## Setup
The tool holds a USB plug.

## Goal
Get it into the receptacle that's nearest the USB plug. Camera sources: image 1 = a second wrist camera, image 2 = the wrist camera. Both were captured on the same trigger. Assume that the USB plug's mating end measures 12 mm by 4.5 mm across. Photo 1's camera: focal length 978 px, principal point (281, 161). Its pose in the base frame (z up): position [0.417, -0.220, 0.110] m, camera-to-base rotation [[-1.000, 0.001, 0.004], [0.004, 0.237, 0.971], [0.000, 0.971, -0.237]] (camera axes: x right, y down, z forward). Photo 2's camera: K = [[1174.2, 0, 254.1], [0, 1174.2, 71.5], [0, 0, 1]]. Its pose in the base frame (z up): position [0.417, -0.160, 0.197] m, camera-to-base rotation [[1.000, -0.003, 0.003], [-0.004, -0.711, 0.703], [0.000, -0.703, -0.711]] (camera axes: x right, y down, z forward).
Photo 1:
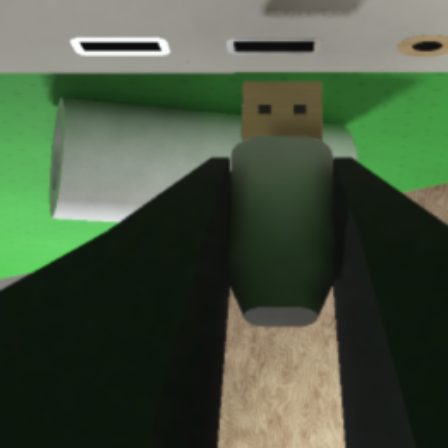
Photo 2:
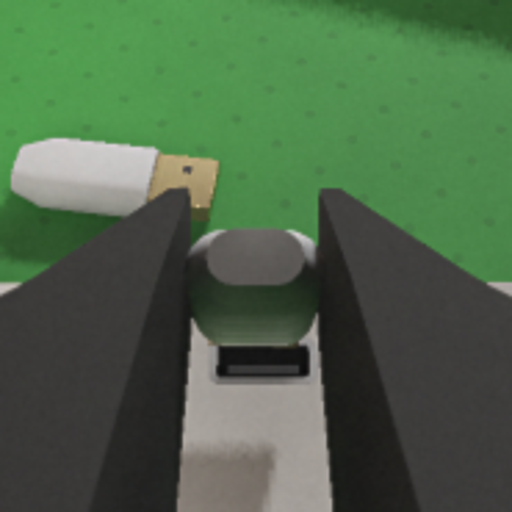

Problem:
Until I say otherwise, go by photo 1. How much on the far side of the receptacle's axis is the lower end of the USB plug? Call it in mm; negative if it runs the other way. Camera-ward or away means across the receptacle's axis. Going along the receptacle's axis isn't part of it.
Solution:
+0.5
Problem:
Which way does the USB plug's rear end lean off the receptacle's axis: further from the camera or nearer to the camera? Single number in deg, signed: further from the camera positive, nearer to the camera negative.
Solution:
-21.6
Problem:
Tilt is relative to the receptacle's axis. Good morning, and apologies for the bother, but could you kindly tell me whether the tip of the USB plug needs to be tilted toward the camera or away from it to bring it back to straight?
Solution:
Toward
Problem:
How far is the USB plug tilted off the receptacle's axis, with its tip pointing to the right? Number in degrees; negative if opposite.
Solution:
+0.4
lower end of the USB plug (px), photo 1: (282, 89)
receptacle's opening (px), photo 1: (274, 46)
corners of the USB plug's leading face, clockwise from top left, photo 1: (243, 80), (321, 80), (320, 99), (244, 98)
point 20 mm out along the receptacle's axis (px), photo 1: (273, 171)
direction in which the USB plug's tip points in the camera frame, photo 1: [0.01, -0.82, 0.58]
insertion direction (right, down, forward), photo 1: [0.00, -0.97, 0.24]
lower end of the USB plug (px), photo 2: (253, 329)
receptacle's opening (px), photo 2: (263, 360)
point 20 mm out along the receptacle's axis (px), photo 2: (264, 274)
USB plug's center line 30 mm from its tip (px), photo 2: (254, 276)
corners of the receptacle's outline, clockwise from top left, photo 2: (217, 344), (308, 344), (310, 377), (216, 377)
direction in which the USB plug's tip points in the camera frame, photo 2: [-0.01, 0.39, 0.92]
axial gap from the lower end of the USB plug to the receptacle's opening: 6.9 mm
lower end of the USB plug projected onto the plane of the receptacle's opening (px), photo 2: (253, 357)
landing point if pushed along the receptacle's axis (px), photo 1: (282, 47)
